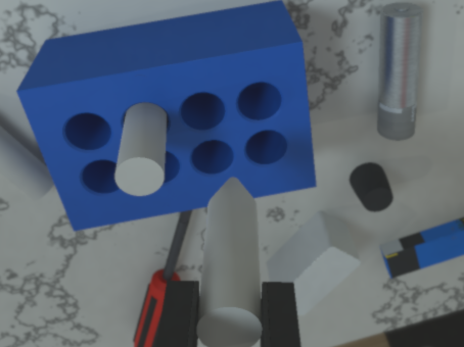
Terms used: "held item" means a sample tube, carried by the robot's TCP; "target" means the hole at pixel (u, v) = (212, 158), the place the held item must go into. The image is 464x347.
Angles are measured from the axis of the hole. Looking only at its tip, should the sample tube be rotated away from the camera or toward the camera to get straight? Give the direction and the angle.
Toward the camera, 3°
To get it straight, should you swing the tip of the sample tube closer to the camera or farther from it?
closer
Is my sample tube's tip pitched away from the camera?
Yes.
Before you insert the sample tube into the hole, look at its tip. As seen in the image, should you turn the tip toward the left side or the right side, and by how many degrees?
The left side, 6 degrees
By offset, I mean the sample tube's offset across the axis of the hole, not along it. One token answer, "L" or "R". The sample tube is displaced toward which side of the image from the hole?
R
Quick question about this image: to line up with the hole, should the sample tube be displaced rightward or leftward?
It should be displaced leftward.
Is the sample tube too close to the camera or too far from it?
Too close
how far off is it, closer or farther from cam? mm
closer, 12 mm
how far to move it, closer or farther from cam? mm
farther, 12 mm
